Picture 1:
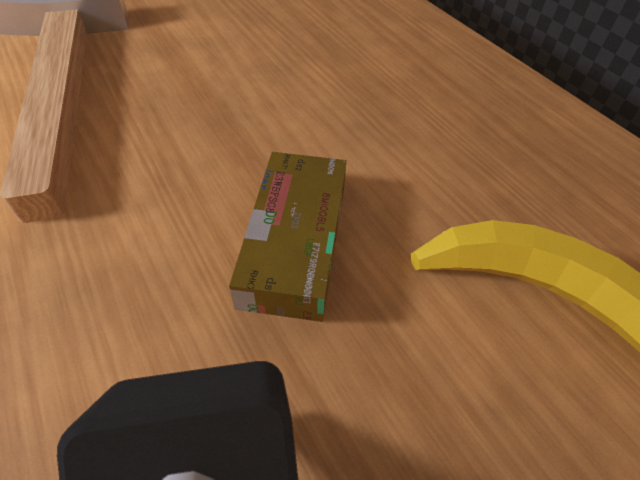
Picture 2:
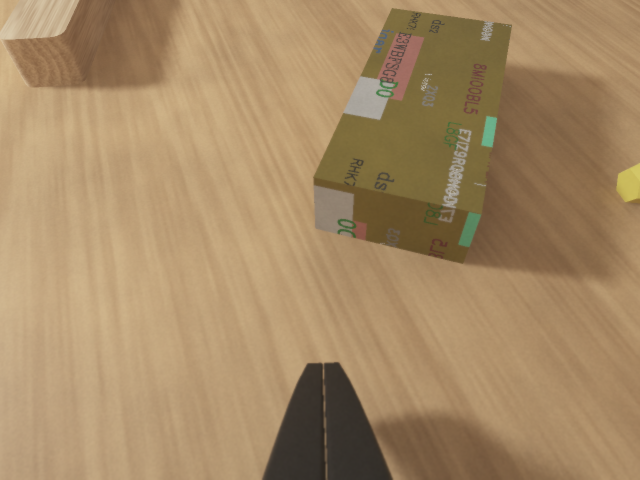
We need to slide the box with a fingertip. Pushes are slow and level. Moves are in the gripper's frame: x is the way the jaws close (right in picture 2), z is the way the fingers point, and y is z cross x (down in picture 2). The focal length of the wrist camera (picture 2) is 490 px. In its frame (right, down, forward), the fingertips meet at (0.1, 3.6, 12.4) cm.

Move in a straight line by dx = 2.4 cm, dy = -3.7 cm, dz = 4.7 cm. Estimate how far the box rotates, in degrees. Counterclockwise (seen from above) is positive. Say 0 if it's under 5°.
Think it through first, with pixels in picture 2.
The push goes from (323, 381) to (390, 203).
In picture 2, it goes mostly up.
The center of mass is at (422, 117).
The push's line passes through the center of mass.
Pushing up, through the center of mass, slides it with almost no turn.
Answer: 0
